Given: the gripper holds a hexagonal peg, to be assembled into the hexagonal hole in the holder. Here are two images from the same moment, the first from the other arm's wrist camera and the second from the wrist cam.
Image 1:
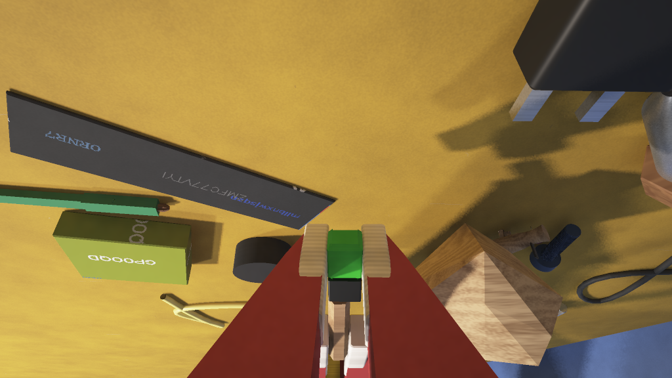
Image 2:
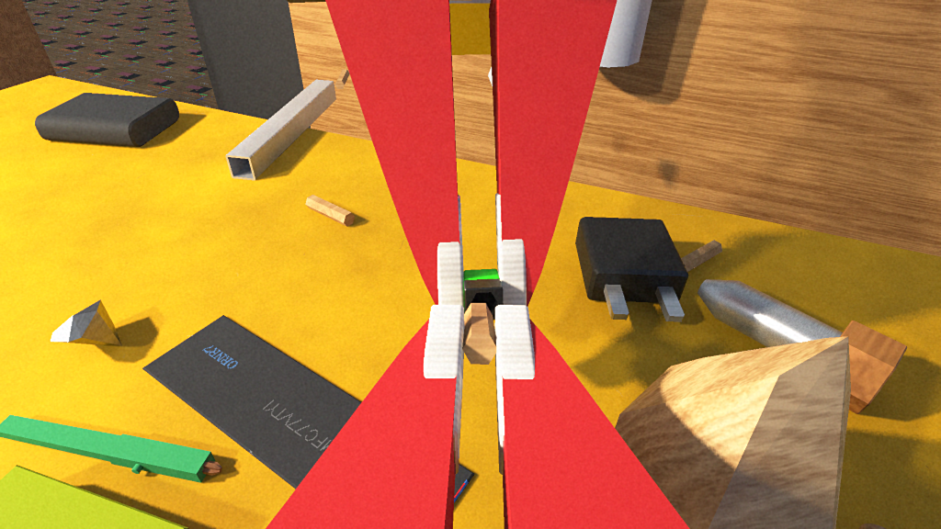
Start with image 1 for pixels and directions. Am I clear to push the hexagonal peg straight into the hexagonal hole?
Not yet. Swing the hexagonal peg's rear end 4° farther from the camera, pivoting on its tip. Twist it 4° counterclockwise, as seen from its rear end. Shift the hexagonal peg 1.9 mm right and 1.5 mm closer to the camera. Then guide it straight in.
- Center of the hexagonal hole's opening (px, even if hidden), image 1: [344, 291]
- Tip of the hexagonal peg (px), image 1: [339, 297]
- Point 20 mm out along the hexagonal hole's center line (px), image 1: [344, 329]
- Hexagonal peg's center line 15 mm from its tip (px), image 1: [338, 327]
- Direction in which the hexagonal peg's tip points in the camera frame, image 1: [0.01, -0.89, -0.46]
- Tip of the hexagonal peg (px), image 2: [478, 315]
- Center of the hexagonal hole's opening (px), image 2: [484, 304]
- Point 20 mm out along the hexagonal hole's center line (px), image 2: [488, 329]
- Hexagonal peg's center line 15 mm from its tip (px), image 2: [479, 330]
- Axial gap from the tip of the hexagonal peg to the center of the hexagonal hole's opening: 4.5 mm
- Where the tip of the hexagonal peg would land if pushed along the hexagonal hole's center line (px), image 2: [477, 309]
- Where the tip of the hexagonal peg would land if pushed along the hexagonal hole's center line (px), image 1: [339, 288]
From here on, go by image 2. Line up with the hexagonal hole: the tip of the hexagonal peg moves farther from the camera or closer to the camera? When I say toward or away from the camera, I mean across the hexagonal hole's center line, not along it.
Closer
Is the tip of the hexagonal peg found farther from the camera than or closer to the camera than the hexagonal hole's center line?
Farther
